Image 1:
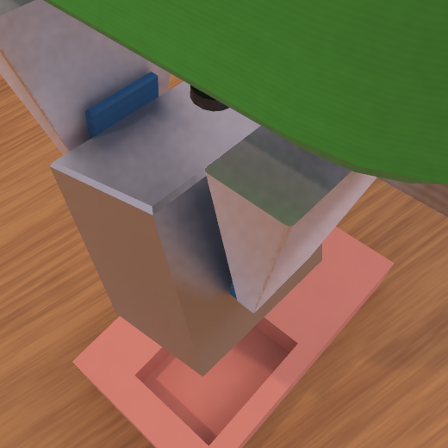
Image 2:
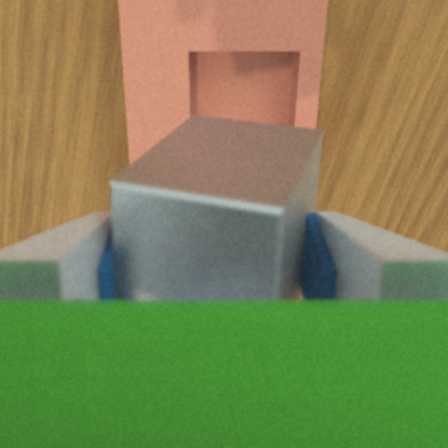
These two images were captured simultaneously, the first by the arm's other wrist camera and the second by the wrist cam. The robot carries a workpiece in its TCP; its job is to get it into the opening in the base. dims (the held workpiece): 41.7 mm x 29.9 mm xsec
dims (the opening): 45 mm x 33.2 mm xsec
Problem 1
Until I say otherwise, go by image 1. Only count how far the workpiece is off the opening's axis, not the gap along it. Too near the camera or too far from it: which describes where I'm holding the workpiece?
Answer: Too far from it.
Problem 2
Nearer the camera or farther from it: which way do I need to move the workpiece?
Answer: Nearer the camera.
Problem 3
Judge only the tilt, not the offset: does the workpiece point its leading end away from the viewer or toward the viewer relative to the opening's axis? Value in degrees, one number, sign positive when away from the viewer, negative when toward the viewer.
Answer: -18.1
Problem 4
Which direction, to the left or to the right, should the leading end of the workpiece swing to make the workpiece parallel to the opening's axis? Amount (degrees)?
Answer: left, 8.6°
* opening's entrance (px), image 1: [216, 359]
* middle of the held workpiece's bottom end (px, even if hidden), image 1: [218, 289]
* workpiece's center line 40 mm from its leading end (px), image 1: [185, 140]
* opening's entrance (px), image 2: [242, 120]
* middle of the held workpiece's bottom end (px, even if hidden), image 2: [252, 205]
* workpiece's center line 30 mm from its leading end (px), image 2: [213, 268]
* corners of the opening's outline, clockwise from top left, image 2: [188, 51], [300, 51], [290, 182], [190, 182]
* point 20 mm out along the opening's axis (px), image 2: [245, 150]
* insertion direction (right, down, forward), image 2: [0.00, -0.46, 0.89]
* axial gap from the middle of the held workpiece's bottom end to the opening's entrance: 50.6 mm
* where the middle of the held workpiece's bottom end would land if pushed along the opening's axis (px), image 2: [241, 116]
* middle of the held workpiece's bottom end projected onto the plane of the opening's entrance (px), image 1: [218, 355]
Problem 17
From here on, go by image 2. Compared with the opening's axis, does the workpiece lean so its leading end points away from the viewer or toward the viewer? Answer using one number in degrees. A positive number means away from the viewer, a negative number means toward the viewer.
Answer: +10.5
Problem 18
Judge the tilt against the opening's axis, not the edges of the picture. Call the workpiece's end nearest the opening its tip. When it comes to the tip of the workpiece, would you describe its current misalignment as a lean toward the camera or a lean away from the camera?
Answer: Away
